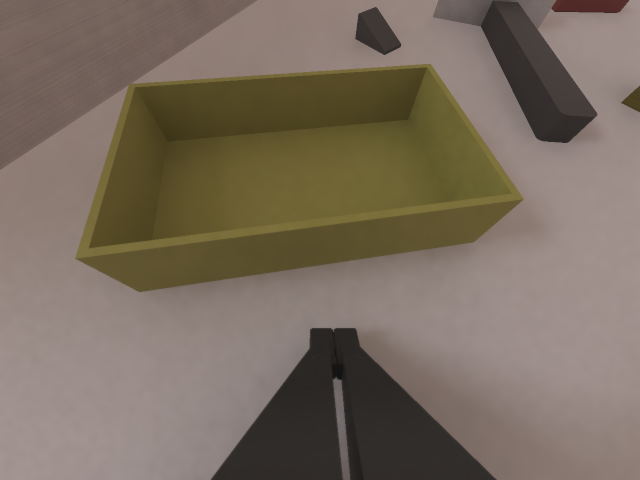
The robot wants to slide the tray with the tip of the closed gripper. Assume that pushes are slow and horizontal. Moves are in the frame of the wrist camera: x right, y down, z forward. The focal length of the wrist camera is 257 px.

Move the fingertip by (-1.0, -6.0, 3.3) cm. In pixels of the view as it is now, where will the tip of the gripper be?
(313, 216)

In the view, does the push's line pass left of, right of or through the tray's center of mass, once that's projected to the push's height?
Through it

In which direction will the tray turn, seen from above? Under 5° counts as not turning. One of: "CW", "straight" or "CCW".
straight

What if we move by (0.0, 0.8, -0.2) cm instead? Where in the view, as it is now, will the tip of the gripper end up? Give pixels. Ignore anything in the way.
(333, 354)

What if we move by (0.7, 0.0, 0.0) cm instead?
(347, 335)
